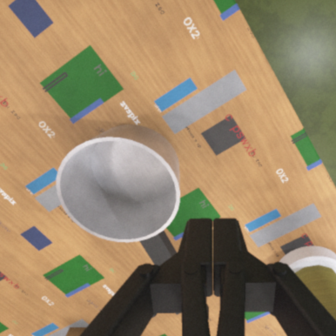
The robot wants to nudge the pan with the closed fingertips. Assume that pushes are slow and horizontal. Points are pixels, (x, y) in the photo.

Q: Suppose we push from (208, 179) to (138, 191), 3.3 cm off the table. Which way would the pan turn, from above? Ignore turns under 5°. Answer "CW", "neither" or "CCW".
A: neither

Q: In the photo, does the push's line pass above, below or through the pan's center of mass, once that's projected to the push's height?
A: Through it

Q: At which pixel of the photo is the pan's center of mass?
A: (134, 186)

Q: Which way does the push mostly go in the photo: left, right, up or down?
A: left
